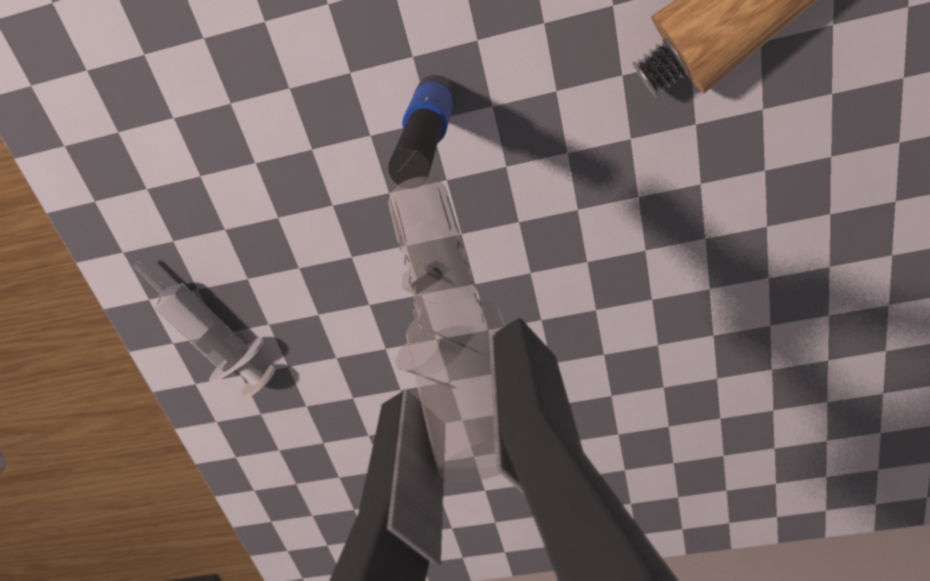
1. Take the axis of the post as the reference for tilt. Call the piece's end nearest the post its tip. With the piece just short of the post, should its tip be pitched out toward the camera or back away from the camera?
Back away from the camera

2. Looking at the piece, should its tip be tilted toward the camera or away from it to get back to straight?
away

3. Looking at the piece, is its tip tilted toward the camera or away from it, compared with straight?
toward

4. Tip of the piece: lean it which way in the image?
Right

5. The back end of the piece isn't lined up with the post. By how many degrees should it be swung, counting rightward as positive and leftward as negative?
-24.2°

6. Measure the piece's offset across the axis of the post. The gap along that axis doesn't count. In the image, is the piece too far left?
No

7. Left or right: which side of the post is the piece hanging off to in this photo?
right

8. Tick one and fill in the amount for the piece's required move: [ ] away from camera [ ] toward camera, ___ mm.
Toward camera, 1.7 mm

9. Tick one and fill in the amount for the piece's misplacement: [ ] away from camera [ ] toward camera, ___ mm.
Away from camera, 1.7 mm

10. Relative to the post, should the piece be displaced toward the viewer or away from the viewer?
Toward the viewer
